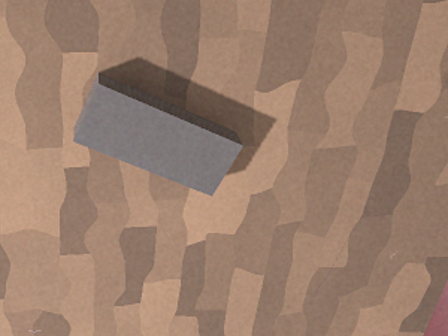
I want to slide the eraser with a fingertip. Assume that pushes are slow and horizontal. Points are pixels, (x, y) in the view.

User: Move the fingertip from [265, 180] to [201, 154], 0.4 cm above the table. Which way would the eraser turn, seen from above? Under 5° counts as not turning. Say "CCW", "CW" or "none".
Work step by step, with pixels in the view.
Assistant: In the view, it goes mostly left.
The center of mass is at [157, 136].
The push's line passes through the center of mass.
Pushing left, through the center of mass, slides it with almost no turn.
Answer: none
